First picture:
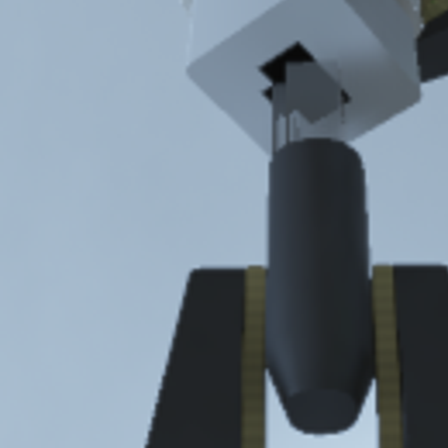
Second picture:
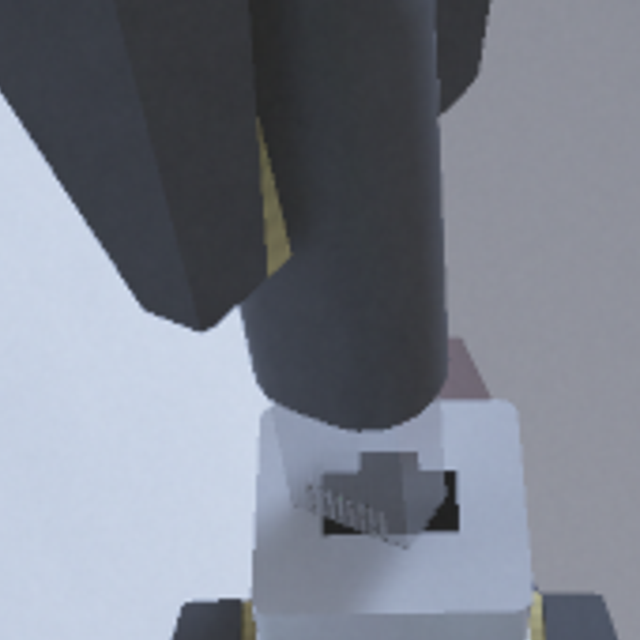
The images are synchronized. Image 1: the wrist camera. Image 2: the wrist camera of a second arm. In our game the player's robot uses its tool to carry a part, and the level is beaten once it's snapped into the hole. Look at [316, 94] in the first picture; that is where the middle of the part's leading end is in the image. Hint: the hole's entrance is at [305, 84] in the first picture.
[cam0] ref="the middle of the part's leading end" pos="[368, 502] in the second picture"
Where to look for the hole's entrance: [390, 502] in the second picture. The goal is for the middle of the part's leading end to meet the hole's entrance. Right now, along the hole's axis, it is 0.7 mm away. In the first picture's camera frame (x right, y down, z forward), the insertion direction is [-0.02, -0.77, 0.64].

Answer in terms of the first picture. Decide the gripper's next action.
Swing the part's rear end 5 degrees towards the camera, pivoting on its tip. Twist it 30 degrees counterclockwise, as seen from its rear end. Shift the part 1 mm left and 1 mm towards the camera. Then slide it straight in.
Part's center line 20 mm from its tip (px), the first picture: [318, 207]
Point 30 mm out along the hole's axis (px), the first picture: [309, 246]
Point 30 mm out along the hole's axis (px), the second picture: [384, 218]
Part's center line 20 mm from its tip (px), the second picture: [344, 319]
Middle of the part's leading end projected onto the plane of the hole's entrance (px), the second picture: [368, 506]
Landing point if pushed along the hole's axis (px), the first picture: [316, 91]
